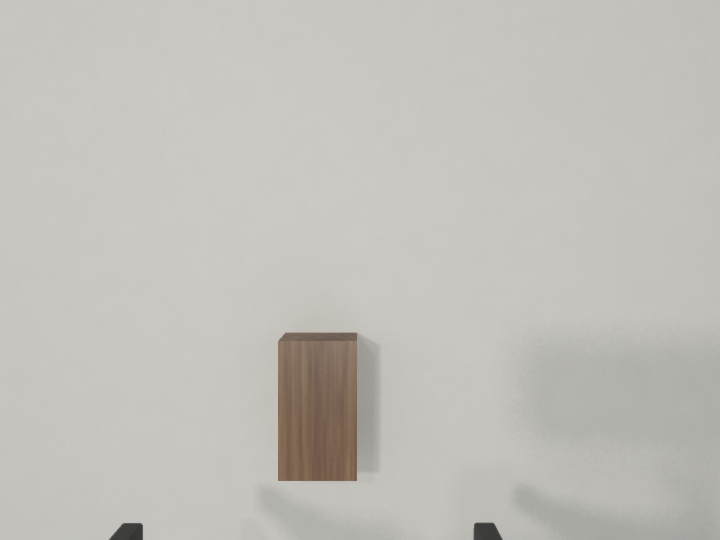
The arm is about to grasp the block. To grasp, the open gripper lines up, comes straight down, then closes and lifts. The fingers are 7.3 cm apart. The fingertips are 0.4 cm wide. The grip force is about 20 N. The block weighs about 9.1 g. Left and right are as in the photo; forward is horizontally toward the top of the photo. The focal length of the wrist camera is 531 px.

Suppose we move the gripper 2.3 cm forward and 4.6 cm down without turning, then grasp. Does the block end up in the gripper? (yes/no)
yes
